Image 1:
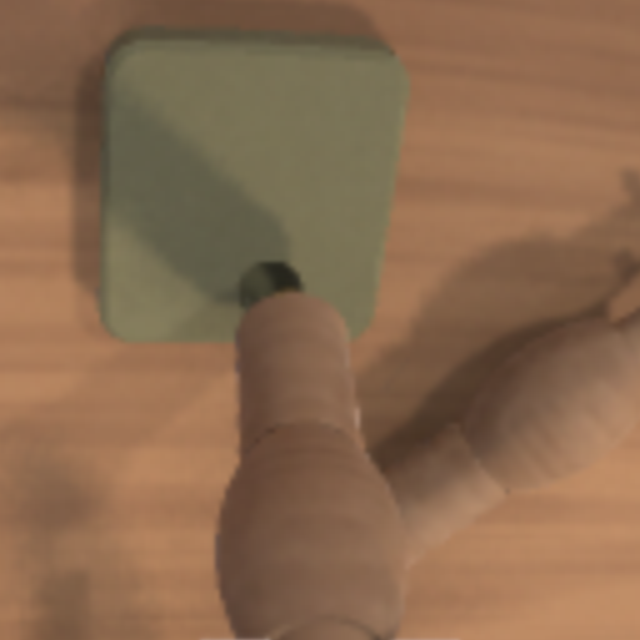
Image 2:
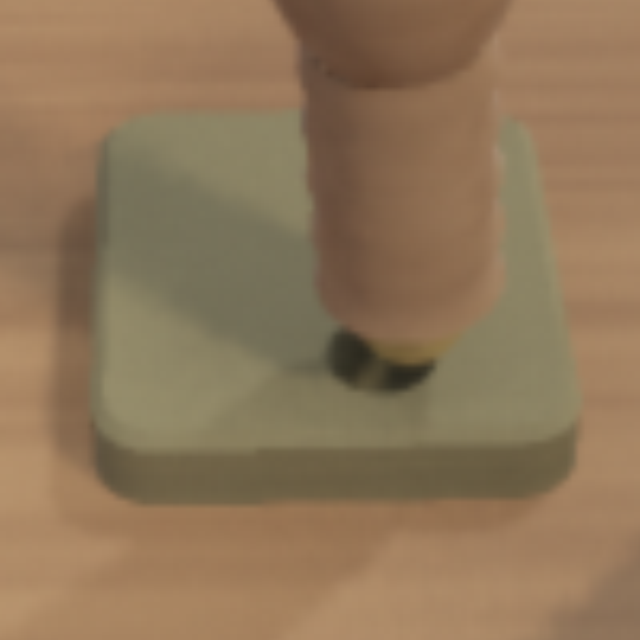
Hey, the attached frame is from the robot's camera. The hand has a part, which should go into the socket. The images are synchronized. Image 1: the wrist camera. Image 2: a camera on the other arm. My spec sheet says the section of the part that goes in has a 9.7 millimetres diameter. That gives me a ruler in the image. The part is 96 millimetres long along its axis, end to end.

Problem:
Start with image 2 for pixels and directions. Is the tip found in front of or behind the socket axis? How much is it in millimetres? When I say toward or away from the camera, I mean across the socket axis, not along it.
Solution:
In front, 1.2 mm
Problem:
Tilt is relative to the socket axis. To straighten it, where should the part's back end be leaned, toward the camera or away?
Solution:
It should be leaned away from the camera.
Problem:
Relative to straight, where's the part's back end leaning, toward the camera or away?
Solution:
It's leaning toward the camera.
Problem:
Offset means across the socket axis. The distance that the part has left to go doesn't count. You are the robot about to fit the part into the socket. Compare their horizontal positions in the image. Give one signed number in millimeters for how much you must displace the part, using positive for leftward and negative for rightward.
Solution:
+2.7 mm
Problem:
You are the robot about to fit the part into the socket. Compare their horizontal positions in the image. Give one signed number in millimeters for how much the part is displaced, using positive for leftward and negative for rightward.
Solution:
-2.7 mm
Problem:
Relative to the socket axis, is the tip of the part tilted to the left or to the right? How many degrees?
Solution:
Right, 3.7 degrees
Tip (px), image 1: [288, 313]
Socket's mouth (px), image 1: [269, 290]
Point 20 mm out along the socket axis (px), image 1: [286, 361]
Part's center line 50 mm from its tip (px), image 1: [311, 554]
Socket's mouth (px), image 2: [380, 355]
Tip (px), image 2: [411, 329]
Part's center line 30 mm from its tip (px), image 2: [399, 71]
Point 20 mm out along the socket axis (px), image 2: [386, 180]
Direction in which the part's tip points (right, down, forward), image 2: [0.09, 0.73, 0.67]
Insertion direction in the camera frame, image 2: [0.02, 0.79, 0.62]
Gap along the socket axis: 4.4 mm
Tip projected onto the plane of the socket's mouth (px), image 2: [410, 366]
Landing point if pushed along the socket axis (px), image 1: [285, 298]
